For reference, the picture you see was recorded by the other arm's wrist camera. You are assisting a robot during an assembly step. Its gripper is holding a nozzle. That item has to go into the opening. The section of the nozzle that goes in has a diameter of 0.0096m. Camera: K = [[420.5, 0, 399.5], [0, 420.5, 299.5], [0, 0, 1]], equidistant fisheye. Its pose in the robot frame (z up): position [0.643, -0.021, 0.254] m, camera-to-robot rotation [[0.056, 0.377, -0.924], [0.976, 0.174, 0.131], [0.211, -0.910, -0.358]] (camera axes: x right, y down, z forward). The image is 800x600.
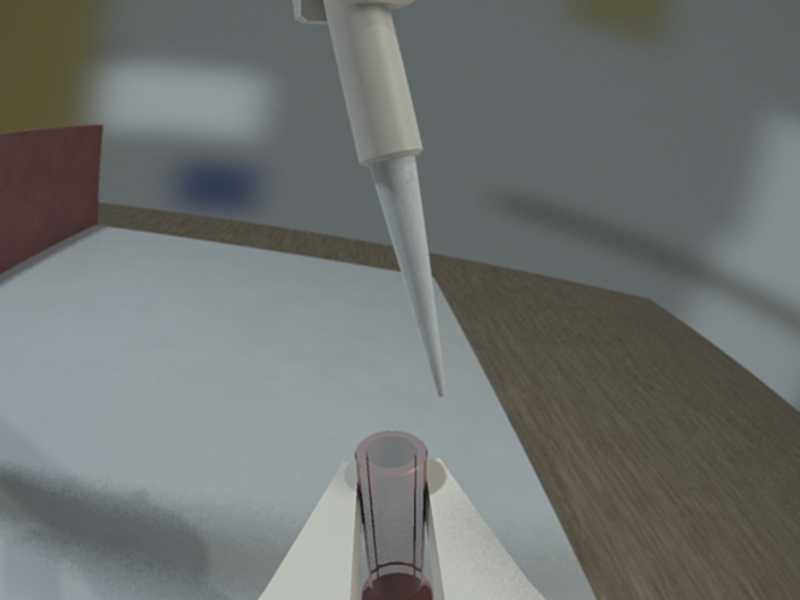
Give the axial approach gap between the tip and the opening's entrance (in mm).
11.2 mm

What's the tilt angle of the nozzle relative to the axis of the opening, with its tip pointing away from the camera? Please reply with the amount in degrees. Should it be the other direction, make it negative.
-4

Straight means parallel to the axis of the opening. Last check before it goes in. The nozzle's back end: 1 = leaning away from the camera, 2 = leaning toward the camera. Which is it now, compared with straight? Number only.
1

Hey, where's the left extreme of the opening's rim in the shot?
x=365, y=450

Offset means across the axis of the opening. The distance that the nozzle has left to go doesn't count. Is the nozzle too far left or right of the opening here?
right

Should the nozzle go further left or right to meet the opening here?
left

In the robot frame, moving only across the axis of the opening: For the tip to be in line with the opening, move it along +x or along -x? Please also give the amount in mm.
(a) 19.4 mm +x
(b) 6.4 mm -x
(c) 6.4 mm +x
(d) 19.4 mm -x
c

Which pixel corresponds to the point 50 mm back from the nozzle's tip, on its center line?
x=396, y=179

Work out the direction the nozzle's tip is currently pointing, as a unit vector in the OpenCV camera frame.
[0.21, 0.94, 0.25]

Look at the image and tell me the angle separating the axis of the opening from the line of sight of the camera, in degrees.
50°

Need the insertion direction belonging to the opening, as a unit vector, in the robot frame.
[0.05, 0.22, -0.97]

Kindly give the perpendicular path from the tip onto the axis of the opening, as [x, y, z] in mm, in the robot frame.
[6.4, -12.3, -2.5]

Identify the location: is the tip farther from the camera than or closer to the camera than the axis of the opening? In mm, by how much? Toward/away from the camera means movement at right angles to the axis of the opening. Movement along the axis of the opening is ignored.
Farther, 7.5 mm

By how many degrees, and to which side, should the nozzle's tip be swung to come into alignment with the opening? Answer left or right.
11 degrees, left

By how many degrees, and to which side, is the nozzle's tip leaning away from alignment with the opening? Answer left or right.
11 degrees, right

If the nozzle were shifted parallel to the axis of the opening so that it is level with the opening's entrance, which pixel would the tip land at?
x=440, y=432

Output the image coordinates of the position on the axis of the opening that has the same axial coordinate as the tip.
x=389, y=412

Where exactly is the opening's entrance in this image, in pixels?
x=391, y=451
